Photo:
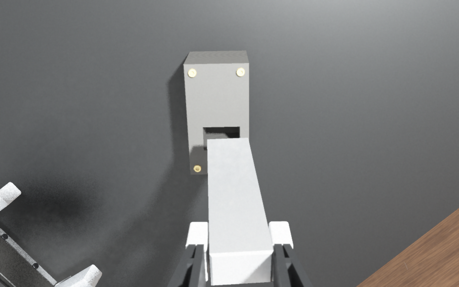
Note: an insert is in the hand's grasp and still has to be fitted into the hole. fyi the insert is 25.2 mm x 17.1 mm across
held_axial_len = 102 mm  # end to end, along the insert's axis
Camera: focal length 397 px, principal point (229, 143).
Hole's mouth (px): (221, 138)
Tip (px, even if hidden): (227, 150)
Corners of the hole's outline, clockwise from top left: (202, 127), (240, 126), (240, 149), (203, 150)
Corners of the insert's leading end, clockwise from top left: (208, 140), (246, 138), (246, 159), (209, 161)
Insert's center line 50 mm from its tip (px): (233, 195)
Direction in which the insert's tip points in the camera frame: [-0.06, -0.46, 0.89]
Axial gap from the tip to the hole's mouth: 28 mm
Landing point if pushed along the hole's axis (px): (227, 133)

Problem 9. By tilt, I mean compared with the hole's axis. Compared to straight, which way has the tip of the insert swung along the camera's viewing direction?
Toward the camera

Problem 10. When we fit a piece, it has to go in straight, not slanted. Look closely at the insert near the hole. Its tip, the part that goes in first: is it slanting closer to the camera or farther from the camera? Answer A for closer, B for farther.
A

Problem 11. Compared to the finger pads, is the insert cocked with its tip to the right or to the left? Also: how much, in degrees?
Left, 4°

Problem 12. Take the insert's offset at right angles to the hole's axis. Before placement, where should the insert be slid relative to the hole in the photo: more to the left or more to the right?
It should be slid more to the left.

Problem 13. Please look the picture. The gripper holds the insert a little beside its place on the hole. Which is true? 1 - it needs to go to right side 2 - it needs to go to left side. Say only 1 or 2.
2

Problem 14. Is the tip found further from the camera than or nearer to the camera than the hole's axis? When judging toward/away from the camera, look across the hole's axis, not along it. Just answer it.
Nearer
